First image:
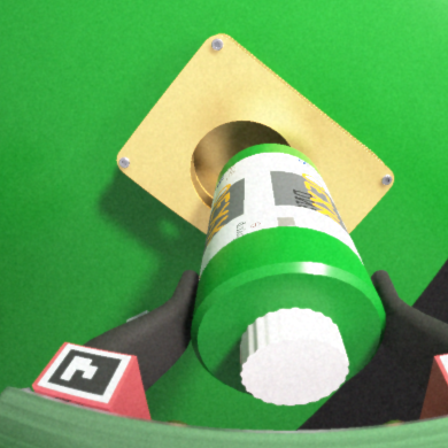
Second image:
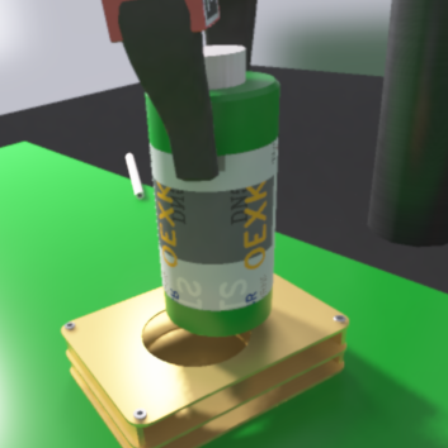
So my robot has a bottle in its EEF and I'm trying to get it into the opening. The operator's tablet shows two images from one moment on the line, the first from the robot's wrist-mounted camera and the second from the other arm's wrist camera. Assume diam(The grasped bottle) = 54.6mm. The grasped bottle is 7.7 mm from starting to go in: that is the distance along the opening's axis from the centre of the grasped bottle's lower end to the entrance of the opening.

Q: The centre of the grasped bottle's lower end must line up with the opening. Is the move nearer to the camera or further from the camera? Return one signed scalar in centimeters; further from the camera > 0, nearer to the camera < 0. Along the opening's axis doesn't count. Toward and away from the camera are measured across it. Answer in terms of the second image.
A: -1.0

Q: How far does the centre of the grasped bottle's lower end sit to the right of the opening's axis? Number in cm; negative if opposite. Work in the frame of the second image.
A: +1.2

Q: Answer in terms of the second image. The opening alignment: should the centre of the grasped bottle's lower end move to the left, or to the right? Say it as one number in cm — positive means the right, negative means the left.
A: -1.2

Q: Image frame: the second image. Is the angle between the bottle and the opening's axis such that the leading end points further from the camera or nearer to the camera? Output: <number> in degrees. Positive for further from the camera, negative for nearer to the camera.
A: 0.0

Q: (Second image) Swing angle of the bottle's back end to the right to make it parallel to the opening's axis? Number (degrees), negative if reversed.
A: -0.4
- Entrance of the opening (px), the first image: (243, 172)
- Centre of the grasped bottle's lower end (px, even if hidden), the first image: (269, 193)
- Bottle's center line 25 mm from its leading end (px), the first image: (272, 215)
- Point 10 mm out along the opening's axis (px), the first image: (243, 179)
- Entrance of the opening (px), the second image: (195, 331)
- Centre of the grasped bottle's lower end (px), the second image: (218, 307)
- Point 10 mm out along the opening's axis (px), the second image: (194, 315)
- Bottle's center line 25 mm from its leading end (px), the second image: (217, 265)
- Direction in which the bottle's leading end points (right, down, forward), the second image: [0.08, 0.85, 0.52]
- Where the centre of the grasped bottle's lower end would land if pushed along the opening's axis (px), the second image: (218, 319)
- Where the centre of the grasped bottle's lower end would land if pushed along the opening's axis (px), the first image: (268, 187)

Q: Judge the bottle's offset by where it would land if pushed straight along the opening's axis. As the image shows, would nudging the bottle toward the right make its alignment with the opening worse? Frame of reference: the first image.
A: Yes
